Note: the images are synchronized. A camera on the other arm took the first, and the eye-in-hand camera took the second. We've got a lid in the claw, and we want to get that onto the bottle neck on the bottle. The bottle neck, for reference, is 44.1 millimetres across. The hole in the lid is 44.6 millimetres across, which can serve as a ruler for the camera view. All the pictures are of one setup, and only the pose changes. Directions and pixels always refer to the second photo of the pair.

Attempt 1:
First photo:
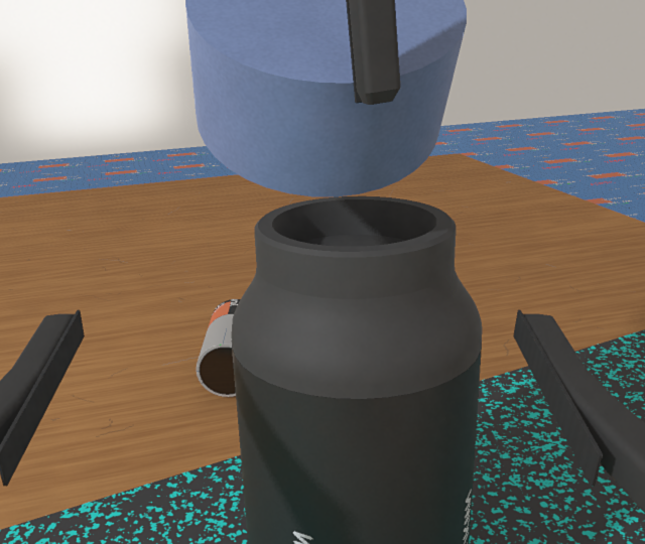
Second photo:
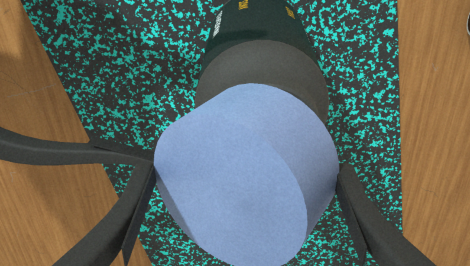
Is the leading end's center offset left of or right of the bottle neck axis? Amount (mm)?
0.3 mm left
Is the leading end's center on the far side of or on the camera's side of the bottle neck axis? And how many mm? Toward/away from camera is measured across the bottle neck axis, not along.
7.7 mm to the camera's side
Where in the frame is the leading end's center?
(264, 156)

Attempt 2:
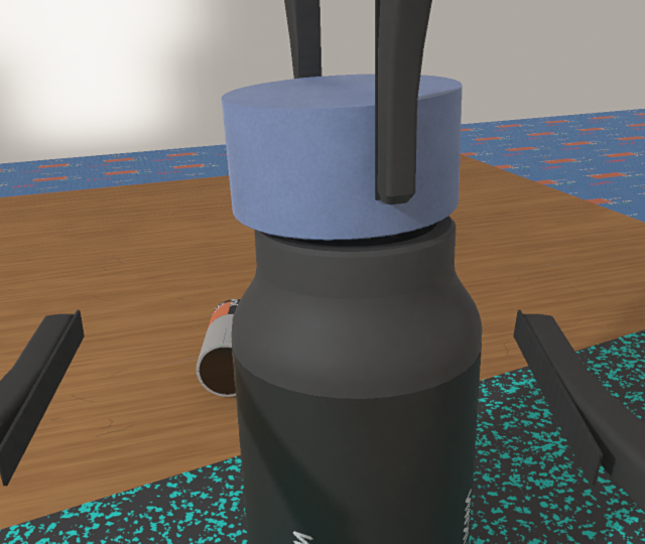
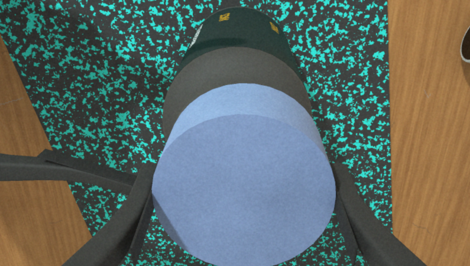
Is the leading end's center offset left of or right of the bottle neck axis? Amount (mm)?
2.9 mm right
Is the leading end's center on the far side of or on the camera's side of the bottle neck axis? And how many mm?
1.2 mm to the camera's side
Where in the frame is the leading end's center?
(245, 156)

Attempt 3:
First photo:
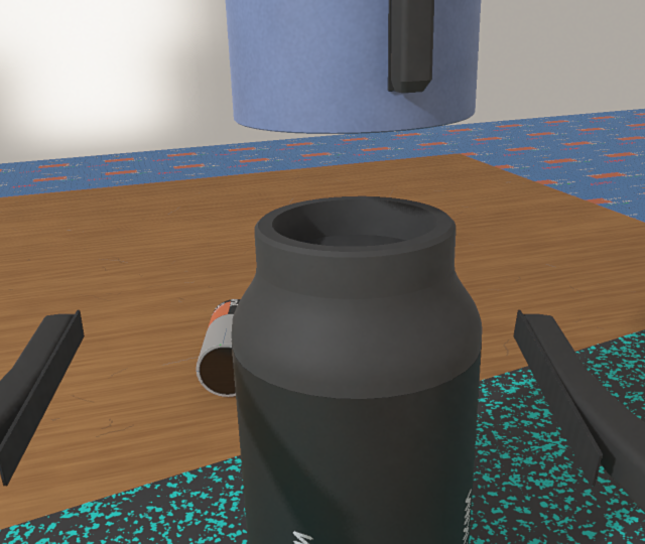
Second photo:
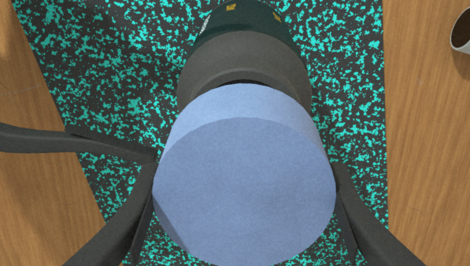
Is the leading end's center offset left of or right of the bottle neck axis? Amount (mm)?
0.0 mm
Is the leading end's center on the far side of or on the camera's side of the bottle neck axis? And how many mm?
0.0 mm
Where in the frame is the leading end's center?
(244, 155)

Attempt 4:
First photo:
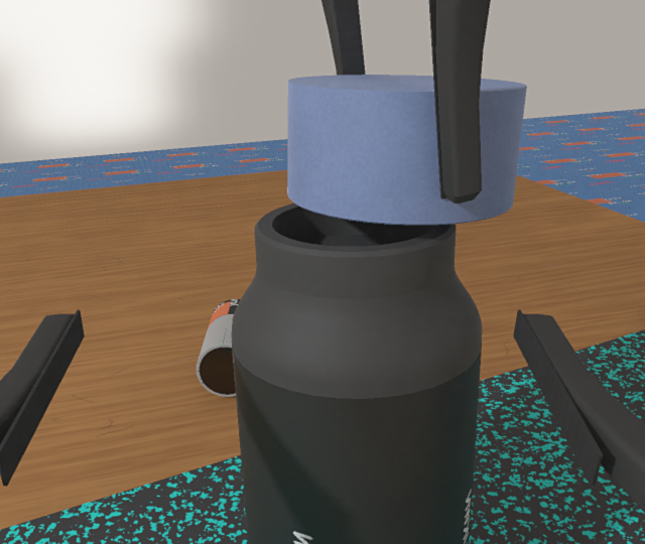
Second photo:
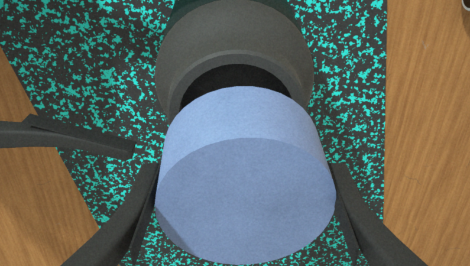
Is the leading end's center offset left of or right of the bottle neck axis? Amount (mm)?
0.8 mm right
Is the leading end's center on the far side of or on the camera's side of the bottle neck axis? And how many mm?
11.1 mm to the far side
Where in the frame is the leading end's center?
(241, 152)

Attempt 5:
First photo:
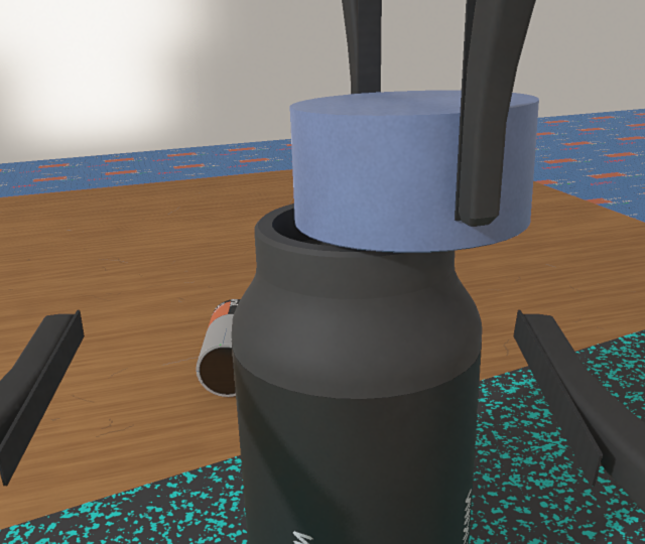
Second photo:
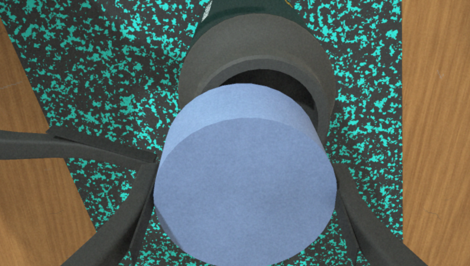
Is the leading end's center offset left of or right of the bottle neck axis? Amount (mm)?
6.8 mm left
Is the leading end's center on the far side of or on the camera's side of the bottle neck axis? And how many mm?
10.1 mm to the far side
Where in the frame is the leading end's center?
(241, 155)
